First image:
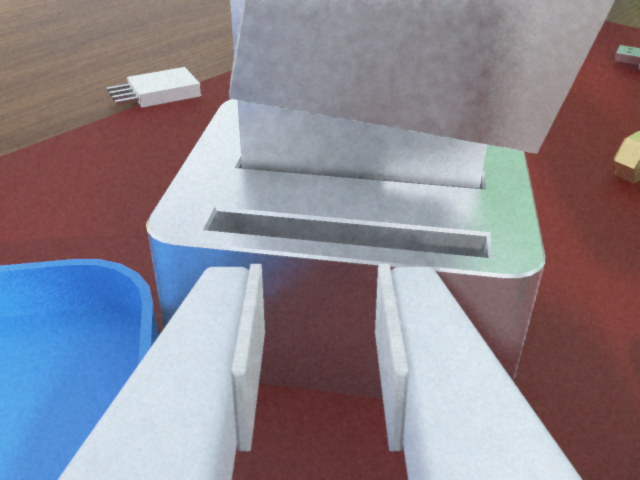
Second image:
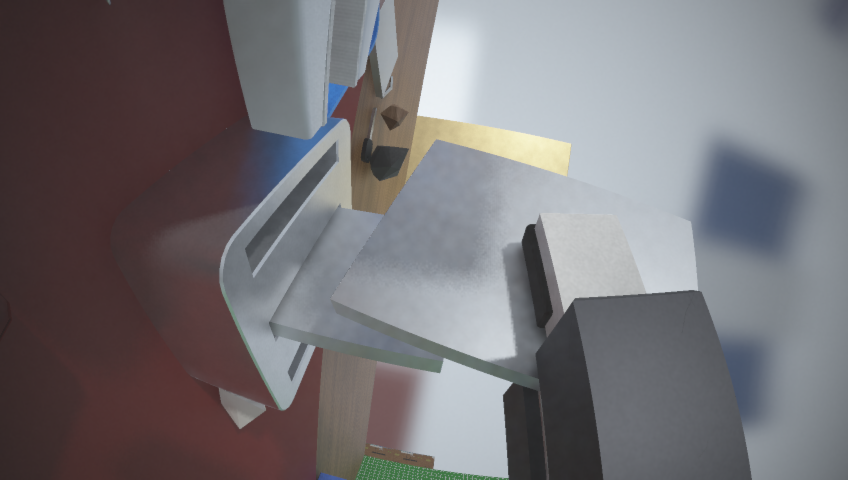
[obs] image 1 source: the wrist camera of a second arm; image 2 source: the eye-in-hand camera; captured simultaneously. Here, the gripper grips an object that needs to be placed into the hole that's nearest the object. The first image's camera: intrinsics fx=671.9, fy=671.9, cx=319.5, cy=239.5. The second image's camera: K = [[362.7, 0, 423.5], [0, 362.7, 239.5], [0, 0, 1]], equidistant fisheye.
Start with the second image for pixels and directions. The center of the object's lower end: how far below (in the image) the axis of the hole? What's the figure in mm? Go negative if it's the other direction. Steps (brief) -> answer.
Leading end at (392, 212), hole at (301, 194)
Gap along the axis ≈ 29.6 mm
Pushed straight in, it lands at (289, 195)
Its miss has a component of 2.7 px toward the bottom of the picture
Scale that way ≈ 3.48 px/mm
Offset = 2.7 / 3.48 = 0.8 mm
So: 0.8

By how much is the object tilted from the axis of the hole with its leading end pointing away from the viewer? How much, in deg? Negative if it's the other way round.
11

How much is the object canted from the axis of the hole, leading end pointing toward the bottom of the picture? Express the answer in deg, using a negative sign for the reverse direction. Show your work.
Leading end at (392, 212)
30 mm back along its center line: (505, 248)
If it were straight, that would be at (507, 232)
The difference has a component of 15.9 px toward the bottom of the picture
At about 4.03 px/mm, that's 15.9 / 4.03 = 3.9 mm
Its rear end leans asin(3.9 / 30) = 7° that way, so its leading end points toward the top of the picture
So: -7

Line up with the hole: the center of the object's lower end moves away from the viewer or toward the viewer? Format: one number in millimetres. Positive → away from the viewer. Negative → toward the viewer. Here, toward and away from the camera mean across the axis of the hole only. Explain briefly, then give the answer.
The second image: leading end at (392, 212), hole at (301, 194)
The first image: leading end at (387, 119), hole at (346, 231)
Let g be the gap along the axis, d the offset away from the second image's camera, and s the offset downward in the second image
s ≈ 0.8 mm
In the second image it looks 23.6 mm out along the axis: 0.91 g + 0.41 d = 23.6
In the first image it looks 6.9 mm across the axis (right is positive): -0.75 d + 0.66 s = 6.9
Solving: g = 29.8 mm, d = -8.5 mm
So: 8.5

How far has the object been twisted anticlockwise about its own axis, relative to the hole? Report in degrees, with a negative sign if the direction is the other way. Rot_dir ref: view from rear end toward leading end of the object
13
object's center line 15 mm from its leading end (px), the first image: (413, 44)
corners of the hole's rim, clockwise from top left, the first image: (216, 208), (487, 233), (489, 256), (206, 228)
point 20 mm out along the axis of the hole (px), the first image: (349, 150)
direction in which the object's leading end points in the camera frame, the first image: [-0.23, 0.77, 0.60]
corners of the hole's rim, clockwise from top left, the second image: (337, 141), (338, 161), (254, 274), (246, 249)
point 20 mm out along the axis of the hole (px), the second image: (365, 204)
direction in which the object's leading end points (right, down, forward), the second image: [-0.92, -0.31, 0.24]
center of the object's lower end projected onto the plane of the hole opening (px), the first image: (378, 245)

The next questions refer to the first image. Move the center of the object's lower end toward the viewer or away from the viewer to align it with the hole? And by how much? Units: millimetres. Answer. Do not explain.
4.8 mm away

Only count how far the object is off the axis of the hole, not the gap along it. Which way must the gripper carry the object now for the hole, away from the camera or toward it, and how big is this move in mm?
Away from the camera, 4.8 mm.

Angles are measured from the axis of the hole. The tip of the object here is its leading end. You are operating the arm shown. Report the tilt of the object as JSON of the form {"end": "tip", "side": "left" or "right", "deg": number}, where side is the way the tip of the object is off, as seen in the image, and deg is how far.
{"end": "tip", "side": "left", "deg": 13}

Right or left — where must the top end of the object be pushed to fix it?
It must be pushed to the left.
